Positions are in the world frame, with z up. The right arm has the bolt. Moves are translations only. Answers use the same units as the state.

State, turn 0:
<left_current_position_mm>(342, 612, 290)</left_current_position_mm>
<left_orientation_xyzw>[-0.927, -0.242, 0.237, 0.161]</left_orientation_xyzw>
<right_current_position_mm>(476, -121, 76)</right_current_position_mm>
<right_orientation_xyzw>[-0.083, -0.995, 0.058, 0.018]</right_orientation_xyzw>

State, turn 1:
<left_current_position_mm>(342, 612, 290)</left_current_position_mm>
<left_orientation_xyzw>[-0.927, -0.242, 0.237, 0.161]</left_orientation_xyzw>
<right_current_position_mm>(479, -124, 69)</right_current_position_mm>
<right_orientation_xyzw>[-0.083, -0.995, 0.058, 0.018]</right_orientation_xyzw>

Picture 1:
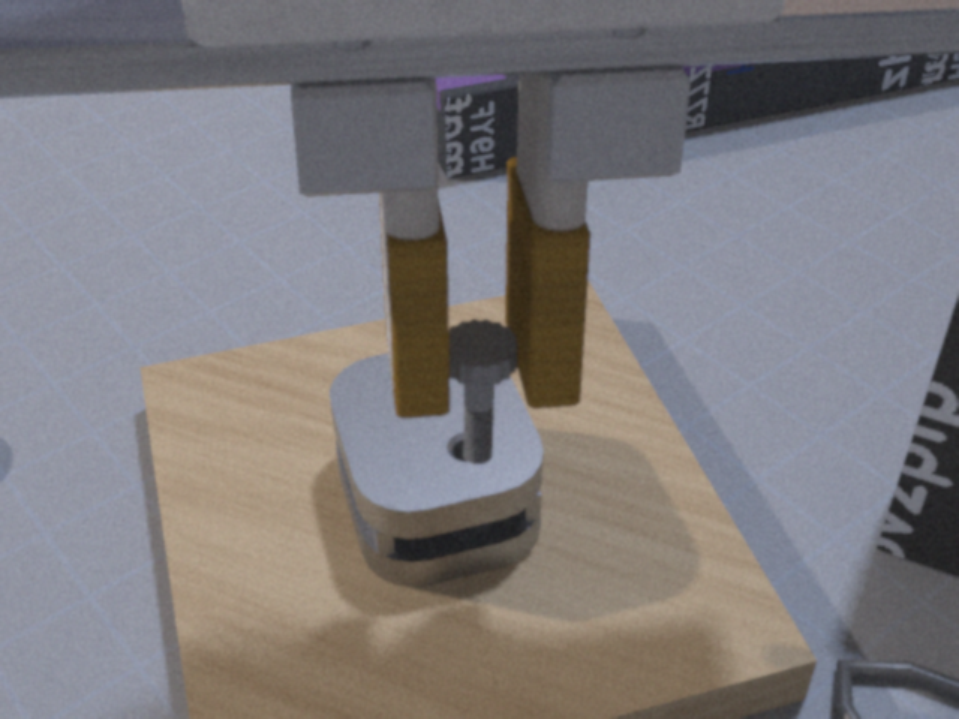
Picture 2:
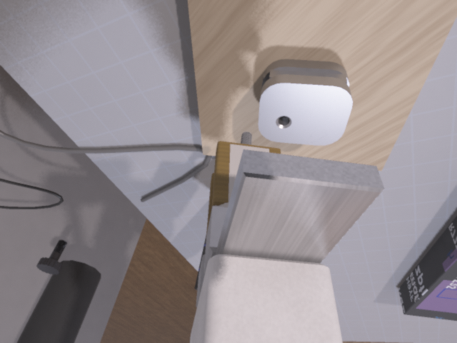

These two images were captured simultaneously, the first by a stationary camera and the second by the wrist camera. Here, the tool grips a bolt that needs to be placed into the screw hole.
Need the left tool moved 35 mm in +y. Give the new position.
(342, 647, 290)
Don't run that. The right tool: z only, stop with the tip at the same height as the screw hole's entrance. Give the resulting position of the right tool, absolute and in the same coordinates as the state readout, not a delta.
(479, -124, 54)
